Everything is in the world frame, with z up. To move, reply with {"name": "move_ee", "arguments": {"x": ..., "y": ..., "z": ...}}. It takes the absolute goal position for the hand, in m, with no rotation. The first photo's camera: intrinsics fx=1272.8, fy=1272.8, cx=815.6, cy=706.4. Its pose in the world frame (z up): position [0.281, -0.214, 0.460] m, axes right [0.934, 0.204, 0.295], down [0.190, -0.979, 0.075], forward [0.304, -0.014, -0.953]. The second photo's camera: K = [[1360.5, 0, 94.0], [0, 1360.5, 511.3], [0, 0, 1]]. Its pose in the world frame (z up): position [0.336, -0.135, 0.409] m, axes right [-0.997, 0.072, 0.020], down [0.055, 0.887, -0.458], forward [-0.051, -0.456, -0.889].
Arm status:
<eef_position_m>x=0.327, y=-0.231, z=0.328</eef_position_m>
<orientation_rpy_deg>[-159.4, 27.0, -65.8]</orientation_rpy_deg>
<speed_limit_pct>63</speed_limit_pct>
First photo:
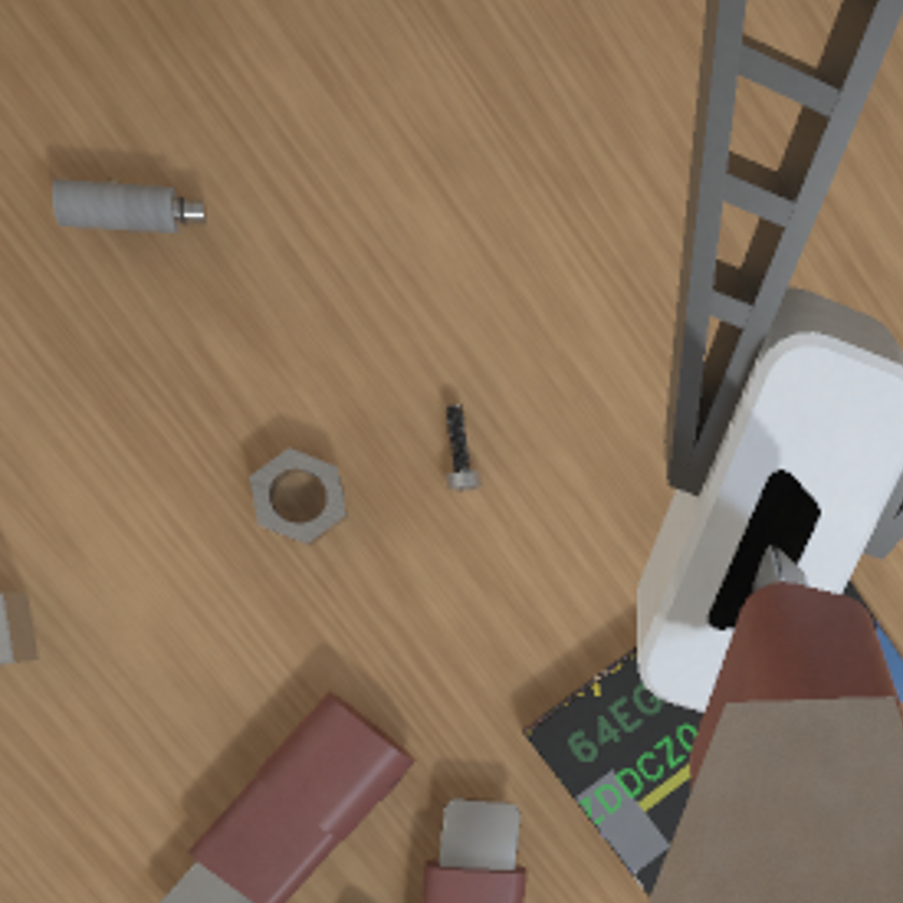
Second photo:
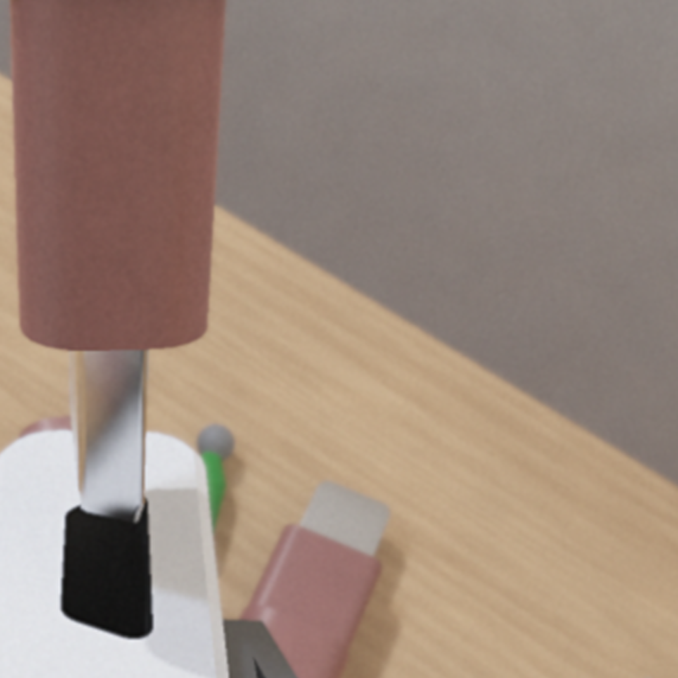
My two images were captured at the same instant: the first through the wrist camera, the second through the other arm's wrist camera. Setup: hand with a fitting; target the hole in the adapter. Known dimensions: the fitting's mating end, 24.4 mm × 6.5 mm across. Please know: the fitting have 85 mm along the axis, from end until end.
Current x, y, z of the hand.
x=0.327, y=-0.231, z=0.328
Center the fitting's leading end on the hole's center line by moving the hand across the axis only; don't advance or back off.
{"name": "move_ee", "arguments": {"x": 0.327, "y": -0.227, "z": 0.330}}
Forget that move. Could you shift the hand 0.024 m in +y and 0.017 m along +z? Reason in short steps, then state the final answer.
Now at x=0.327, y=-0.231, z=0.328
Move by x=0.000, y=0.024, z=0.017
x: 0.327 + 0.000 = 0.327
y: -0.231 + 0.024 = -0.207
z: 0.328 + 0.017 = 0.345
=> {"name": "move_ee", "arguments": {"x": 0.327, "y": -0.207, "z": 0.345}}
